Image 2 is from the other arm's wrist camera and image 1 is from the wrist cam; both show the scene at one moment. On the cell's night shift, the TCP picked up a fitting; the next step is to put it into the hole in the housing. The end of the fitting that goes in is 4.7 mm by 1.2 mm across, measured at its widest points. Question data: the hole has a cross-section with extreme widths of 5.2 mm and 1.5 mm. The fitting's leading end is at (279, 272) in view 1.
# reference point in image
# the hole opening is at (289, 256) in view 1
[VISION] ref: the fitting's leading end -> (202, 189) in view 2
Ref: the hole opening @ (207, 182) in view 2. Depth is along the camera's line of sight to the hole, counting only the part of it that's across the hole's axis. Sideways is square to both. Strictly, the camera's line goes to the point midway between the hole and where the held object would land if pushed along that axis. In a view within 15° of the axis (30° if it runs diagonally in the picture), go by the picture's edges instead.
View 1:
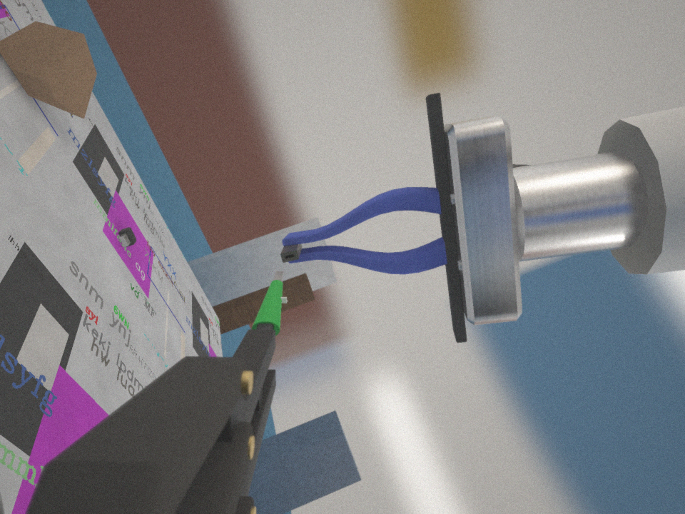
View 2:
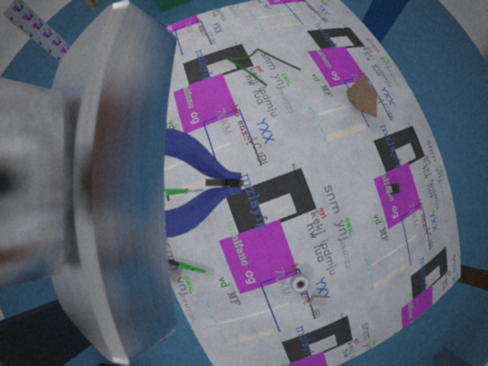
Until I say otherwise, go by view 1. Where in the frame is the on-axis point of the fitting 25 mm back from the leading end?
(274, 292)

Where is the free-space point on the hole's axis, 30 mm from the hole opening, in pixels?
(283, 274)

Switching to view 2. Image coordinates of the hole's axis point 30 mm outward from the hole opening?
(174, 182)

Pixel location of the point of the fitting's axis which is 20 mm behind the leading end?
(181, 191)

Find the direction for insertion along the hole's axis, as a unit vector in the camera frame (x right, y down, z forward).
[0.97, 0.01, -0.24]

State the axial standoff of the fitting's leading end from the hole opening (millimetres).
6.9

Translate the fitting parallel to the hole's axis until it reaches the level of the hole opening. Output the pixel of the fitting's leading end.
(210, 190)

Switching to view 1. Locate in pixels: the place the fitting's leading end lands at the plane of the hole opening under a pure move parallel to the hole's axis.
(281, 268)

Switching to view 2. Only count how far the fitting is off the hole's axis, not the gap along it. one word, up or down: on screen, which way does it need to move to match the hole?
up

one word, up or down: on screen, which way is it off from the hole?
down

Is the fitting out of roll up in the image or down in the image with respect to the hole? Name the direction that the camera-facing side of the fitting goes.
down

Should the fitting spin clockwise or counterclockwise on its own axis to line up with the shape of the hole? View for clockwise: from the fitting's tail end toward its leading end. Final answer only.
counterclockwise

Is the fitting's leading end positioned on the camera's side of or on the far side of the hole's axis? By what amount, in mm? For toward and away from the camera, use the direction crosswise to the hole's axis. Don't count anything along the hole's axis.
6.0 mm to the far side

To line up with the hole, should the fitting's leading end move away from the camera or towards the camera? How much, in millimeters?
6.0 mm towards

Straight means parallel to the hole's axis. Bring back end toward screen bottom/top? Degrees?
Toward screen top, 5°

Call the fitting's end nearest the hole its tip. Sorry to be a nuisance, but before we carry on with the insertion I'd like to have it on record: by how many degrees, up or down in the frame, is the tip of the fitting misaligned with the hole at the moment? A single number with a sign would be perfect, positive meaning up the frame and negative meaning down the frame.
+5°

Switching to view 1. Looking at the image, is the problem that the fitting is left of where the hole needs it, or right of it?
It's left of it.
